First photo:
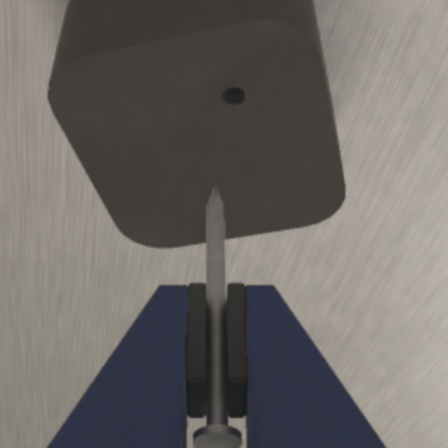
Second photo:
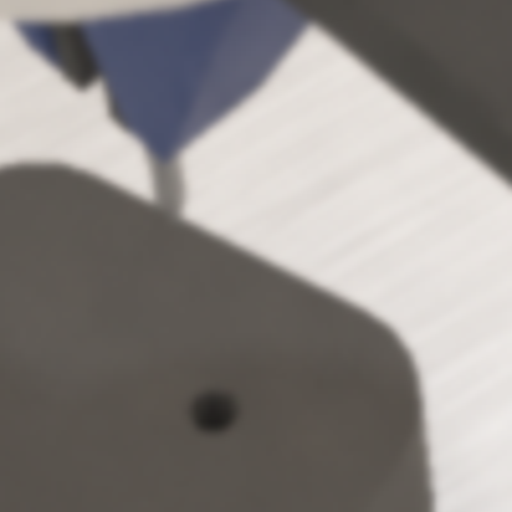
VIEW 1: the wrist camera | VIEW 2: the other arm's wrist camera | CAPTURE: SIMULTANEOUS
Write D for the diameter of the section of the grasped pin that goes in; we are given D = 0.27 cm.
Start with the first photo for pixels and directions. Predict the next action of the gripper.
Move the grasped pin 3.3 mm to the right and 2.9 mm away from the viewer. Then guide it straight in.
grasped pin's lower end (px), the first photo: [215, 186]
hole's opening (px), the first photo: [233, 96]
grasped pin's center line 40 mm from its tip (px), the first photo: [217, 422]
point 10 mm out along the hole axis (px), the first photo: [234, 134]
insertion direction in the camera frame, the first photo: [0.00, -0.75, 0.67]
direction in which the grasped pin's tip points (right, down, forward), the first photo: [-0.01, -0.73, 0.68]
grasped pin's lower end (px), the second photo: [176, 222]
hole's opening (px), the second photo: [213, 410]
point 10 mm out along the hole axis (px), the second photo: [200, 356]
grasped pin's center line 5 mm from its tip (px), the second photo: [169, 189]
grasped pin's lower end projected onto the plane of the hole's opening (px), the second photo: [211, 367]
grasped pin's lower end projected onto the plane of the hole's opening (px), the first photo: [215, 84]
